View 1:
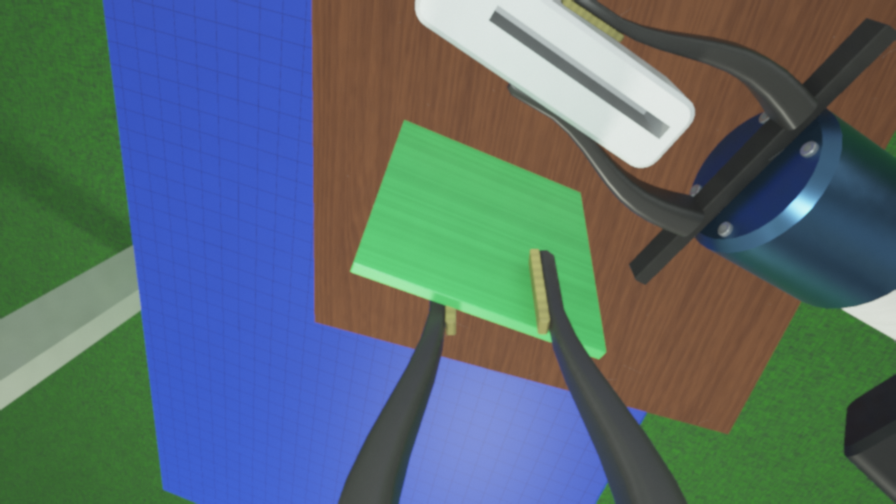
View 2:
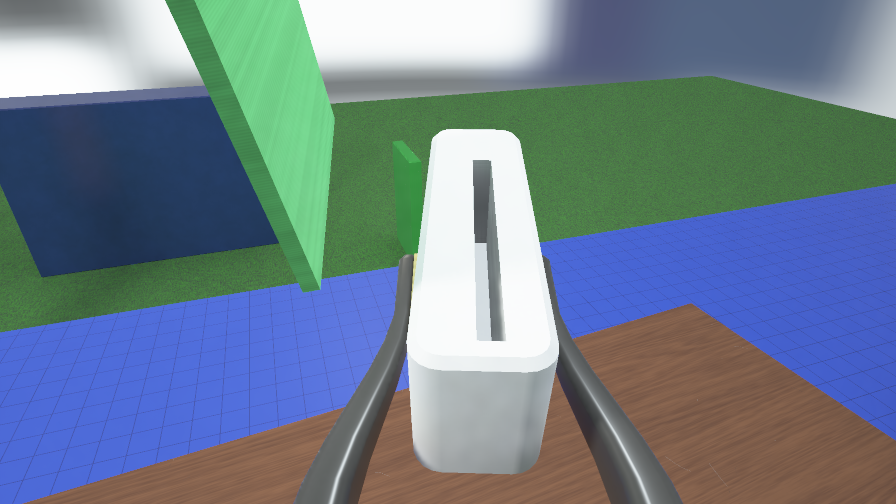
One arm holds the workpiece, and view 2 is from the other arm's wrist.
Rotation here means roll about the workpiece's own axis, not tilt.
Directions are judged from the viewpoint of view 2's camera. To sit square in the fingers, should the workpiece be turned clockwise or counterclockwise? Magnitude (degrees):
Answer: 24° counterclockwise
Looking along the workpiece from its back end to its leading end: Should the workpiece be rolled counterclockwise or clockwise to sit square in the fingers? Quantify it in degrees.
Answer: 24° counterclockwise
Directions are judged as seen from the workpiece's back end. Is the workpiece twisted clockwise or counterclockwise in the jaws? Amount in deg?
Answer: 24° clockwise
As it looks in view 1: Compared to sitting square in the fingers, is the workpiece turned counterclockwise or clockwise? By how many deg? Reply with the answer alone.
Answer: 24° clockwise
